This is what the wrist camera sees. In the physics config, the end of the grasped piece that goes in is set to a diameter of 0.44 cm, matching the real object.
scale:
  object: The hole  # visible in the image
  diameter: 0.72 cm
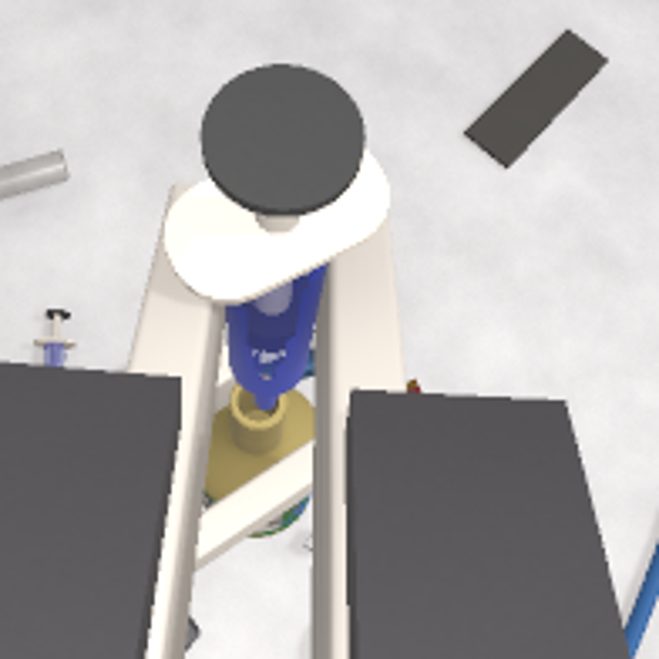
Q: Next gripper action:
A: Move the grasped piece 1.0 mm to the left and 2.6 mm toward the top of the picture. Then slide it straight in.
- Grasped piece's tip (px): [265, 399]
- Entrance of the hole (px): [258, 400]
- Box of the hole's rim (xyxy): [237, 380, 279, 421]
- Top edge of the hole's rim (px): [258, 380]
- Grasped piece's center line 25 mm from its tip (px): [268, 356]
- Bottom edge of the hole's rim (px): [258, 421]
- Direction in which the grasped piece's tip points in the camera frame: [-0.04, 0.37, 0.93]

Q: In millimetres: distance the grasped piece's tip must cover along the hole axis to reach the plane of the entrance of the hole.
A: Hard to tell from nearly end-on: about 2 to 20 mm. A side view would settle it.
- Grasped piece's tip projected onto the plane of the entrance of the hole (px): [264, 415]
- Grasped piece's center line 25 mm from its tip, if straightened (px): [268, 351]
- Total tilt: 1 deg
